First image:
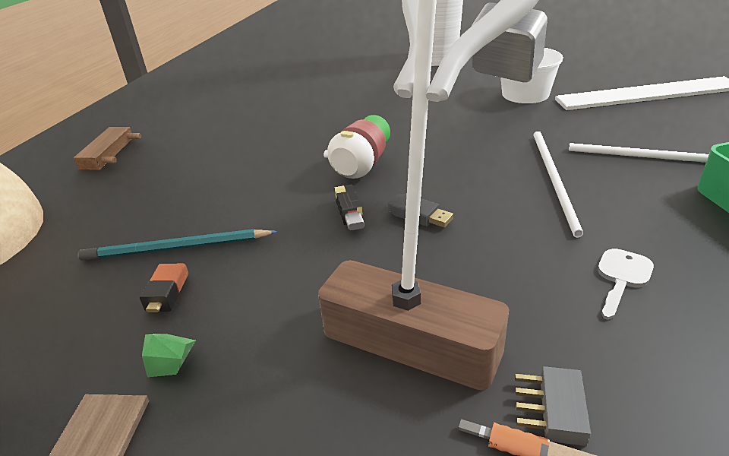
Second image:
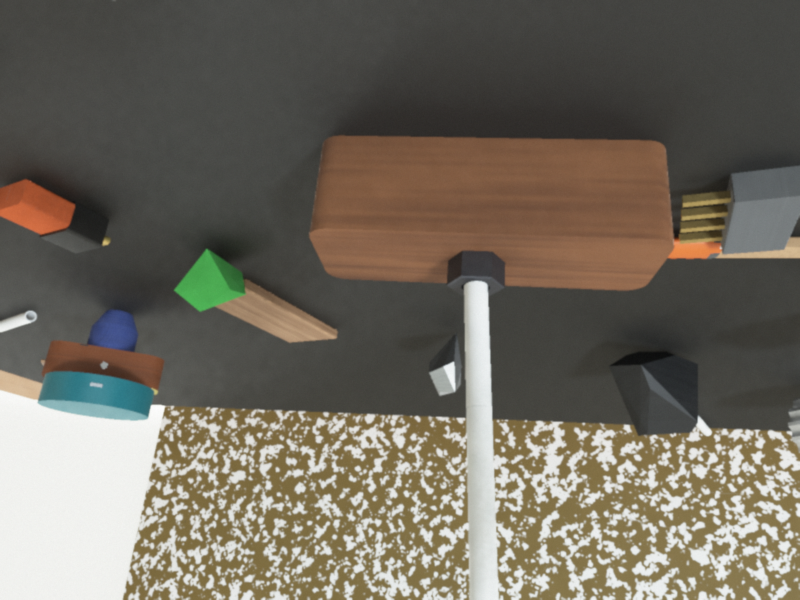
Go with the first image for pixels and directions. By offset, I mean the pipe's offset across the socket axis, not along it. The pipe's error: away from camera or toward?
Away from the camera.
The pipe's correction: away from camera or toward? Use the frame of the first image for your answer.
Toward the camera.
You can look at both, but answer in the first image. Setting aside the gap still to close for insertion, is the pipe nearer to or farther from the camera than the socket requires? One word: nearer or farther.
farther
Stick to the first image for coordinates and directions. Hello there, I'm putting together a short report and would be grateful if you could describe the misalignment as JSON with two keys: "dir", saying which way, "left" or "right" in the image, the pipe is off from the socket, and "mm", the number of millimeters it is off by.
{"dir": "right", "mm": 0.8}
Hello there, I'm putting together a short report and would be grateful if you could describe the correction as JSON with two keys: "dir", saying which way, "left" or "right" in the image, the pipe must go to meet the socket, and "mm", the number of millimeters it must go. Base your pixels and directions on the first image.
{"dir": "left", "mm": 0.8}
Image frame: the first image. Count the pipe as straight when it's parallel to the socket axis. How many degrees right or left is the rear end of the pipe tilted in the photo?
4° right.
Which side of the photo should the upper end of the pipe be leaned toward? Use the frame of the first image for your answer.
The left.
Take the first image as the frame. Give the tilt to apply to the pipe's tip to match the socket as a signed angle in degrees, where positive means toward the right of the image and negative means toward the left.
+4°
